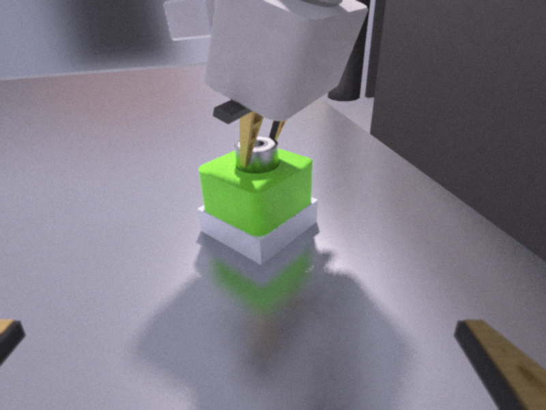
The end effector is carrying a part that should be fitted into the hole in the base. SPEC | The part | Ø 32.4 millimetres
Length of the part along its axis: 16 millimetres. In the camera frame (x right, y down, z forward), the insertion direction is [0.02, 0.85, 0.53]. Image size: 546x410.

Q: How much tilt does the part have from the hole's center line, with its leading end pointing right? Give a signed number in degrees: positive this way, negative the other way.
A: 0
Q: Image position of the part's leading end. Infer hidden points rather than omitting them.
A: [257, 163]
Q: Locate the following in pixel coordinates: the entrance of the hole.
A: [257, 163]
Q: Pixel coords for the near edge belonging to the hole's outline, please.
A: [257, 173]
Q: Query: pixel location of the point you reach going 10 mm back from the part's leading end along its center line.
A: [256, 151]
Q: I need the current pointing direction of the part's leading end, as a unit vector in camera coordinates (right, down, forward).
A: [0.02, 0.85, 0.53]
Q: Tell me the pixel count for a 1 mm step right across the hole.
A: 1.3
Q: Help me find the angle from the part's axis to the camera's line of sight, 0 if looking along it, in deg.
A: 65
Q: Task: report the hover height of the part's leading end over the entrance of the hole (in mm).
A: 0
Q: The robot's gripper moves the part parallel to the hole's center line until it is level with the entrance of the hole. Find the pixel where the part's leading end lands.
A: [257, 163]
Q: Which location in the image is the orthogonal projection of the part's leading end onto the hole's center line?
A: [257, 163]
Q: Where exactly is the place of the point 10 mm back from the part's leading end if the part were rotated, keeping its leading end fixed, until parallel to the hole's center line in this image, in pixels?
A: [256, 151]
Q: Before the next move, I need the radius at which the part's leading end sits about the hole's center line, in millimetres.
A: 0
